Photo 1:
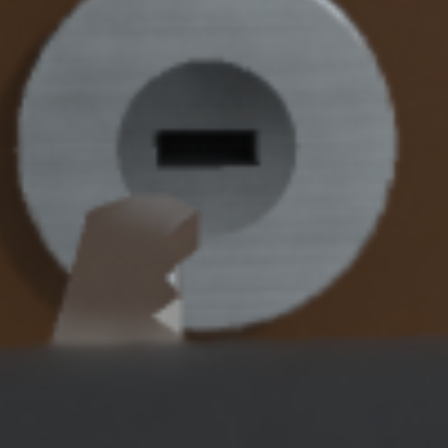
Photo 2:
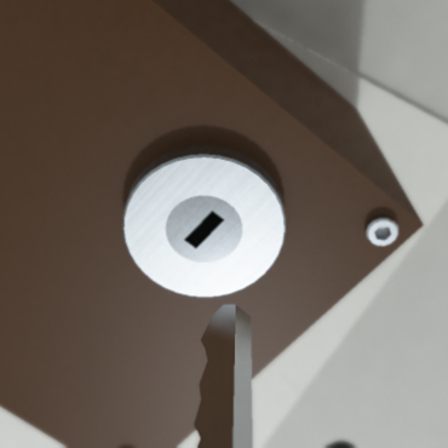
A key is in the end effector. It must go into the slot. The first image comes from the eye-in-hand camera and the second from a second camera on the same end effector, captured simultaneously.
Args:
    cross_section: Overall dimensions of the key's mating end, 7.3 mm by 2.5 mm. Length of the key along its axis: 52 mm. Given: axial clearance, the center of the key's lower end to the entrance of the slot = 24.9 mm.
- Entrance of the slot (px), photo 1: (207, 148)
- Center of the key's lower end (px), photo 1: (150, 213)
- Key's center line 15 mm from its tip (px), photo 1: (133, 298)
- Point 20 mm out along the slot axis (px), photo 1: (211, 209)
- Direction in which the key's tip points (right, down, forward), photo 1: [0.03, -0.26, 0.97]
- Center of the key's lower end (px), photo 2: (225, 315)
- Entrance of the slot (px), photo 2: (204, 229)
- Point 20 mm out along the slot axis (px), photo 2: (201, 306)
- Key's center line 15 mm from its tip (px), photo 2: (221, 394)
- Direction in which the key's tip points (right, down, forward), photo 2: [0.04, -0.23, 0.97]
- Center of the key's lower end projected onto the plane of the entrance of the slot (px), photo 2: (223, 217)
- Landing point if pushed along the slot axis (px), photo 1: (152, 137)
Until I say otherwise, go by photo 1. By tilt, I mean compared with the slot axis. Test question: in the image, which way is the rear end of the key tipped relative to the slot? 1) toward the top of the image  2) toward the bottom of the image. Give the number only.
2
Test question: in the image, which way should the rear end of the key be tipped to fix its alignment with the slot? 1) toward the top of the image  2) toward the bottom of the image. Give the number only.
1
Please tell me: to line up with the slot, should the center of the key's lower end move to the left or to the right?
Right
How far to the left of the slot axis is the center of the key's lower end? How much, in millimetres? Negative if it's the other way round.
4
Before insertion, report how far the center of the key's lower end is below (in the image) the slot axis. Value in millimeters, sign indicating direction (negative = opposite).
-1
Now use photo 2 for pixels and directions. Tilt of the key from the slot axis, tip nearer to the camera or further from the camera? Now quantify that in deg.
Further, 6 deg
